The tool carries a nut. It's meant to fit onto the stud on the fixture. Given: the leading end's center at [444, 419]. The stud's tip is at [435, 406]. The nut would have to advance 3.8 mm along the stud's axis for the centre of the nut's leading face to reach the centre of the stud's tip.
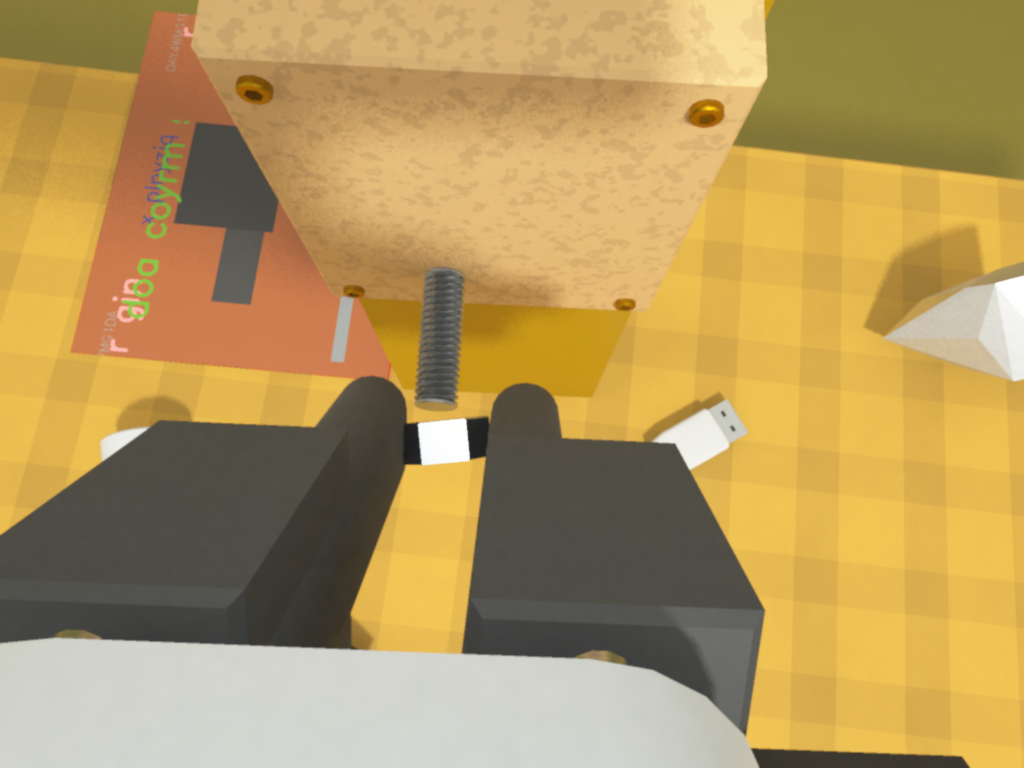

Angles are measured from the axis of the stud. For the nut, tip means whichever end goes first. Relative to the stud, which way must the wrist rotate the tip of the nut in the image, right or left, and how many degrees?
Right, 9 degrees
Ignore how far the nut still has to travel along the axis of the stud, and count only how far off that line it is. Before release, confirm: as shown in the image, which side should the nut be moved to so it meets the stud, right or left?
Left
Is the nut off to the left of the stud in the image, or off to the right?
It's off to the right.
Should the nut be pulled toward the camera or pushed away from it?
pushed
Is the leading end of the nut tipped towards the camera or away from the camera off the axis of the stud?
towards
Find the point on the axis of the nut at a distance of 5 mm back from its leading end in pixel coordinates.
[447, 449]
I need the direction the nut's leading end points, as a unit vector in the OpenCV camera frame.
[-0.10, -0.99, 0.04]
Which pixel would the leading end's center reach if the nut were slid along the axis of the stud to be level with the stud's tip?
[445, 397]
